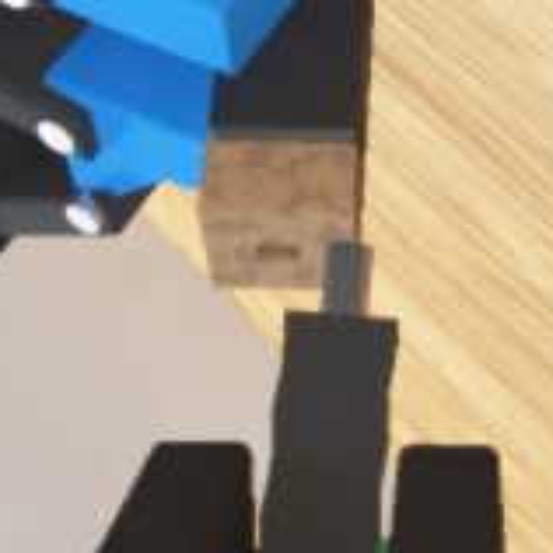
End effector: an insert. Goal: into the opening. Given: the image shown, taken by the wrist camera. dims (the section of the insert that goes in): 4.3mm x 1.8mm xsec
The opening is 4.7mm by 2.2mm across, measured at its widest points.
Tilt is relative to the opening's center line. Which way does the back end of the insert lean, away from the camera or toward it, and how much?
Away from the camera, 13 degrees.
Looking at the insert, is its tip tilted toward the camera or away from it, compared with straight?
toward
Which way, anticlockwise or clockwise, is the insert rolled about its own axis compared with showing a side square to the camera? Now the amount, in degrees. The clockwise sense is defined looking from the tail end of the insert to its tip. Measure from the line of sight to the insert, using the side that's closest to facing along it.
Can't tell exactly from this view: somewhere between 18 deg clockwise and 13 deg anticlockwise. A closer look or another angle would help.
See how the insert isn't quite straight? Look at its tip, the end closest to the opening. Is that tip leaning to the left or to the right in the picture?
Right
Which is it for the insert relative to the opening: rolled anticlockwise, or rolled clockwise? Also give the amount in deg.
Unclear from this view: probably between 25 deg clockwise and 7 deg anticlockwise. I'd look again from closer, or from another side.
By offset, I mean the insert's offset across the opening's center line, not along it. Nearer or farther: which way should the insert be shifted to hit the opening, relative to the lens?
Farther
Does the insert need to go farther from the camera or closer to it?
Farther from the camera, by 14.4 mm.
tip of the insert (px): [350, 246]
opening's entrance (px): [280, 252]
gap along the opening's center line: 9.7 mm
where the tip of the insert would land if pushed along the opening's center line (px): [355, 163]
